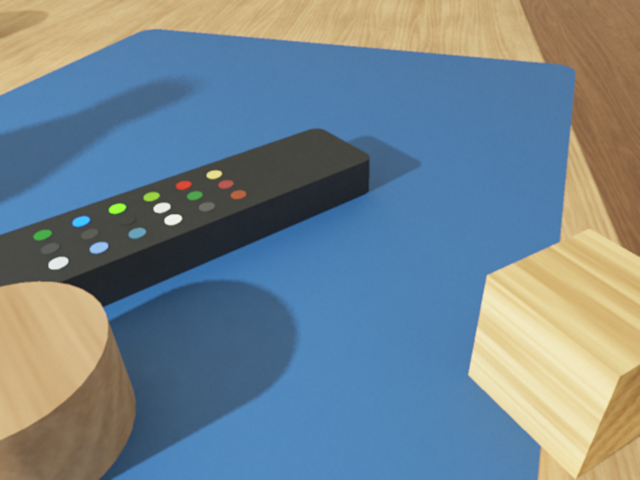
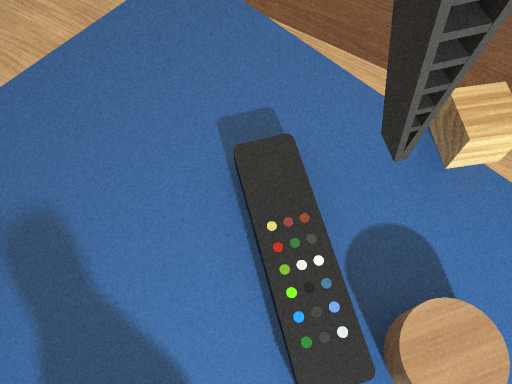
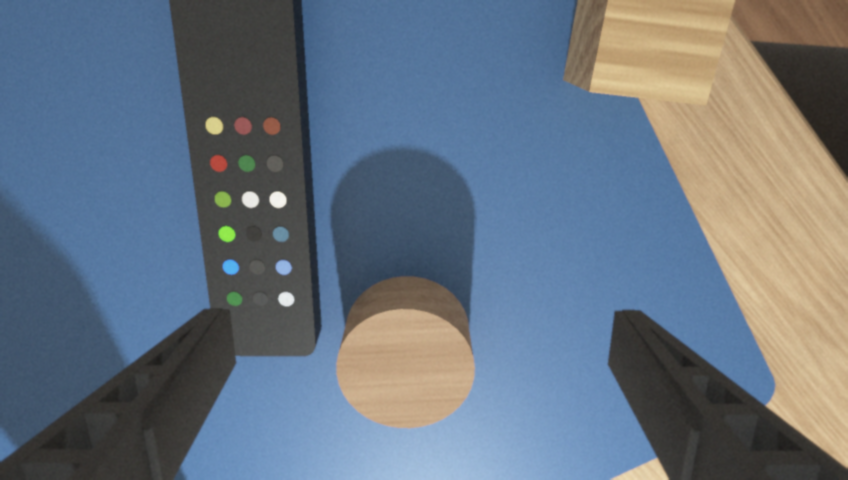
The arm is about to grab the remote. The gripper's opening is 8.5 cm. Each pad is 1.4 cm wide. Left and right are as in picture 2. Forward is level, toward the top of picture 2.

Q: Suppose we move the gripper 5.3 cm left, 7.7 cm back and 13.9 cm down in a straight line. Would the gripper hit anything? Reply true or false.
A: true
